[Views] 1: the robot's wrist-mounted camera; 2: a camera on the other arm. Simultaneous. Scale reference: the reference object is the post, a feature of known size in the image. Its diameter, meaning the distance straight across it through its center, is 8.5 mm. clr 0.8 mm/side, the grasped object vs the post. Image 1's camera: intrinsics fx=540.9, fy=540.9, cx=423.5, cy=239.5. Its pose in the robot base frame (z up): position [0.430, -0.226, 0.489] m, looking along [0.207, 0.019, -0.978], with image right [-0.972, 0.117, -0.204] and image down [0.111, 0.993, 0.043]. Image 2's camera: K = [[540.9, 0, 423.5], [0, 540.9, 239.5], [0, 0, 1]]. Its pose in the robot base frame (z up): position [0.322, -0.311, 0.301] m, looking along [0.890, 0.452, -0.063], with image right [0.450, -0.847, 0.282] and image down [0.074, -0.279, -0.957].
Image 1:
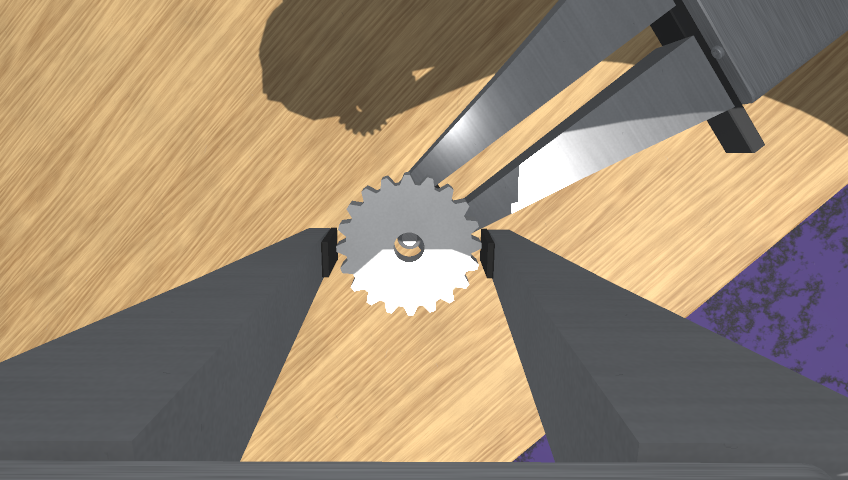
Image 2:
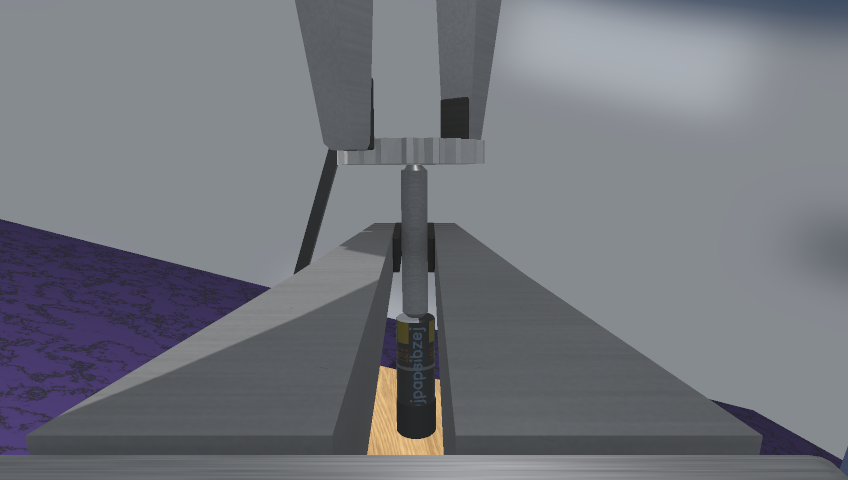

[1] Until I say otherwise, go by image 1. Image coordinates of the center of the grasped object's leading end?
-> (409, 242)

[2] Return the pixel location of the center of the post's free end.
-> (409, 238)

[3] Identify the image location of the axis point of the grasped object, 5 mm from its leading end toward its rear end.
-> (409, 245)

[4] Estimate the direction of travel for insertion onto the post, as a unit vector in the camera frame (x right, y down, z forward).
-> [-0.01, -0.25, 0.97]

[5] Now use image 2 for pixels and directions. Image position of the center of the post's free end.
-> (413, 165)

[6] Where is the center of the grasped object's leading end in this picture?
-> (411, 164)

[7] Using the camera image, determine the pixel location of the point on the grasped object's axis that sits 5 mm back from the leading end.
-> (410, 148)

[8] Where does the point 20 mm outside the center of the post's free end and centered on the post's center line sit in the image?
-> (413, 100)

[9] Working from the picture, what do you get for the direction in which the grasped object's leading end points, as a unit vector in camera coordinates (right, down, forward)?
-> [0.01, 0.99, 0.13]

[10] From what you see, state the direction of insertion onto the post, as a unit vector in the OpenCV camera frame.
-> [0.01, 0.99, 0.12]

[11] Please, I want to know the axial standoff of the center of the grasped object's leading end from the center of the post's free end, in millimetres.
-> 0.3

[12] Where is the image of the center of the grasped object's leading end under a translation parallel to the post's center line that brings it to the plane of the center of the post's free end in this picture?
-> (411, 165)

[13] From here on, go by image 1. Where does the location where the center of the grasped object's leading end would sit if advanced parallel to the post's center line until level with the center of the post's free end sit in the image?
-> (409, 241)

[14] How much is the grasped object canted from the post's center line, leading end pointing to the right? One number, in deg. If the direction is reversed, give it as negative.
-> 0

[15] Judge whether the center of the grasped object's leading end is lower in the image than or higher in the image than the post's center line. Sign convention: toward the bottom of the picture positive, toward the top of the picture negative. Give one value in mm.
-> 1.2
